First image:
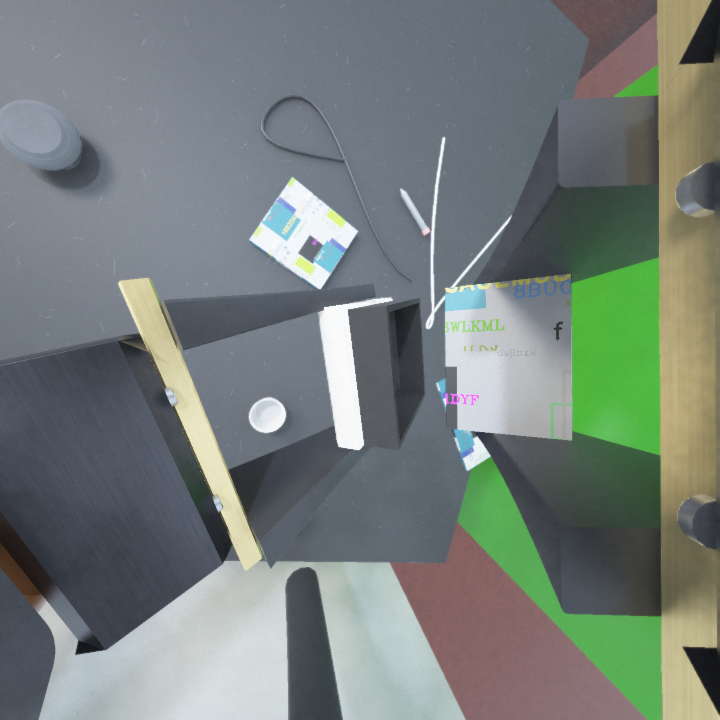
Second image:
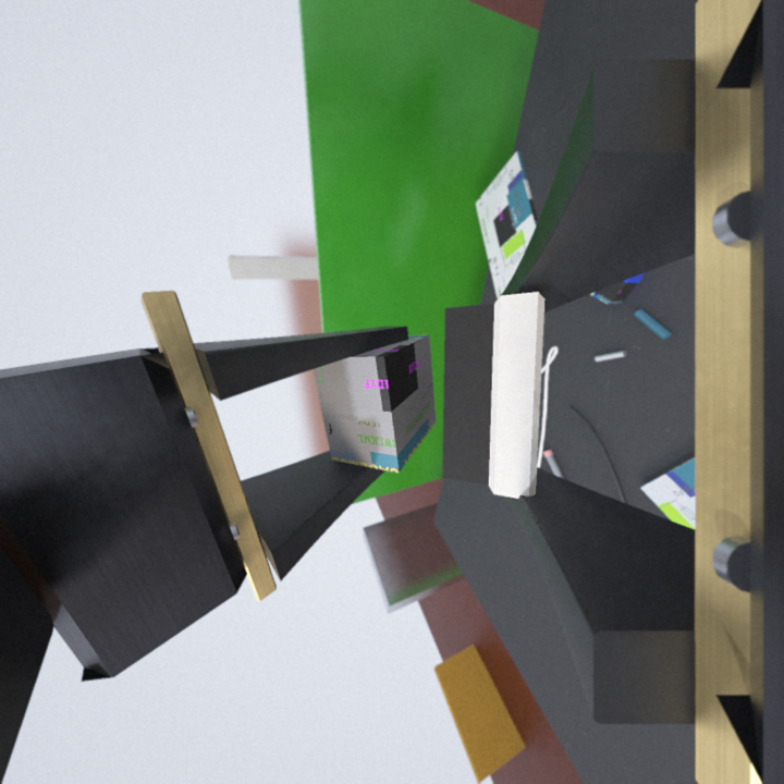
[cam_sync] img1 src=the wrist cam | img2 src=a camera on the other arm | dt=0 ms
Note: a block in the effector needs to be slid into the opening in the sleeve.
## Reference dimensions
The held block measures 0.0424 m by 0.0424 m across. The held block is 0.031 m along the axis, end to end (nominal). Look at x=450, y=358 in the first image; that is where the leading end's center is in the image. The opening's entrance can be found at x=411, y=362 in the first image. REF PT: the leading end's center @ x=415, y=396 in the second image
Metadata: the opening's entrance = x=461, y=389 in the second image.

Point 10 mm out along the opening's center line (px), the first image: x=435, y=362
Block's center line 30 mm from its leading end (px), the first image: x=546, y=357
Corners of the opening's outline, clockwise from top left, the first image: x=389, y=312, x=419, y=302, x=424, y=393, x=399, y=441
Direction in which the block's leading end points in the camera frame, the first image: [-0.92, 0.01, 0.40]
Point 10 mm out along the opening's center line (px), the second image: x=436, y=388
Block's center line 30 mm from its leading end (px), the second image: x=353, y=393
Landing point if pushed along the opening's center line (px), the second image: x=458, y=399
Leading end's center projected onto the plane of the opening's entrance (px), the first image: x=407, y=358
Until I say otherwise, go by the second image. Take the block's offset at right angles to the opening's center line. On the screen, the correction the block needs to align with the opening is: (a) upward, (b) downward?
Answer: (a) upward
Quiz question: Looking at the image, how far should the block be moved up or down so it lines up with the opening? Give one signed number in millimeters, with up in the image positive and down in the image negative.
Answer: +4 mm
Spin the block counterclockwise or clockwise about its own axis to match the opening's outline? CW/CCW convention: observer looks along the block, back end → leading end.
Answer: Counterclockwise
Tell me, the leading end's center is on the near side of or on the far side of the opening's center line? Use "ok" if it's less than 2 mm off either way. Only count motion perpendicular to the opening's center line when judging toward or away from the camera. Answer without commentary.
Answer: Near side
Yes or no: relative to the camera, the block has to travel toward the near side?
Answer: No
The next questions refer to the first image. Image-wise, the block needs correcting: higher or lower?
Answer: Lower
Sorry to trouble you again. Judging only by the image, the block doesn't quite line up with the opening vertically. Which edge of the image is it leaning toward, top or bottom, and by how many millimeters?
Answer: Top, 2 mm
